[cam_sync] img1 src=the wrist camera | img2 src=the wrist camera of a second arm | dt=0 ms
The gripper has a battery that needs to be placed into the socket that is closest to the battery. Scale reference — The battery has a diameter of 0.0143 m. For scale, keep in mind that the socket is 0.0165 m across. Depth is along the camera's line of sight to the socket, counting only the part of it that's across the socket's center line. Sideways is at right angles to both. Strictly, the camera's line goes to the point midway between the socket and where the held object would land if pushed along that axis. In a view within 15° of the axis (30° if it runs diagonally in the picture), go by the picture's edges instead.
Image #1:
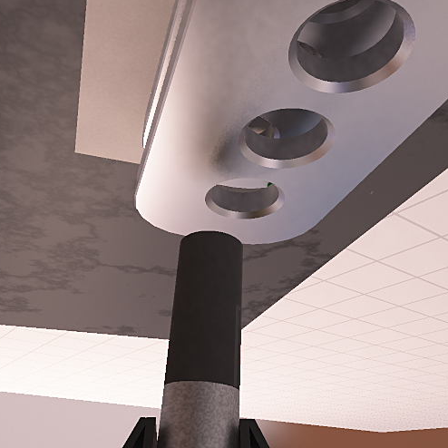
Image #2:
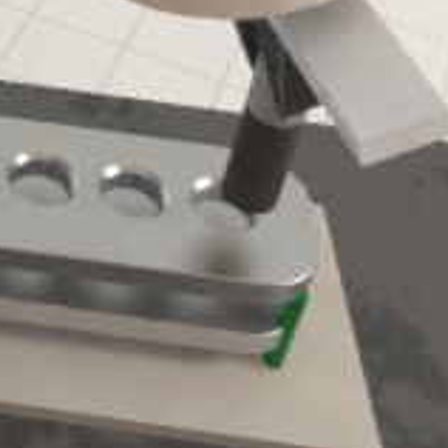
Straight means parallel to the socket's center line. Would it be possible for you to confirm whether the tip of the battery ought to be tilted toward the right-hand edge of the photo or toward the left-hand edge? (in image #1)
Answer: It ought to be tilted toward the left-hand edge.
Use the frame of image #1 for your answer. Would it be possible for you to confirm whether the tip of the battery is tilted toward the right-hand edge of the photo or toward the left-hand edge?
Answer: It is tilted toward the right-hand edge.
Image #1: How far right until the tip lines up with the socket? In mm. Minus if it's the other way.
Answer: 7.8
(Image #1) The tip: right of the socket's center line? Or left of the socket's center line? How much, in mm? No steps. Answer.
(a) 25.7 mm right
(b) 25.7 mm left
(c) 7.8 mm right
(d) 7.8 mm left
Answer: d
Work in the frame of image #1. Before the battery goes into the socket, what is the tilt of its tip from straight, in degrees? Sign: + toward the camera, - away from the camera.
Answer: -3°
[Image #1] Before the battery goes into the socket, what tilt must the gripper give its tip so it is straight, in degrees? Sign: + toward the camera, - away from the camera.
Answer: +3°
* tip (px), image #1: (211, 245)
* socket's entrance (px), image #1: (244, 200)
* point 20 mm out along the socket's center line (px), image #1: (246, 279)
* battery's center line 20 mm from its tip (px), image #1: (205, 334)
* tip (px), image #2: (249, 193)
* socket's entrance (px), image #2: (225, 204)
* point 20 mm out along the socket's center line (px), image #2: (243, 147)
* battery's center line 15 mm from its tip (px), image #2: (262, 151)
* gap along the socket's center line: 11.7 mm
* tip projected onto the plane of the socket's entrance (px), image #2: (238, 226)
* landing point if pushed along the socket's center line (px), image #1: (212, 200)
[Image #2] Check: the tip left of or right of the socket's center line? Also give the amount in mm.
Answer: 4.8 mm right
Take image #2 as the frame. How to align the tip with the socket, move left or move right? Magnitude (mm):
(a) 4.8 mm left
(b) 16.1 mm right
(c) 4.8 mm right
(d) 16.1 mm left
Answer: a
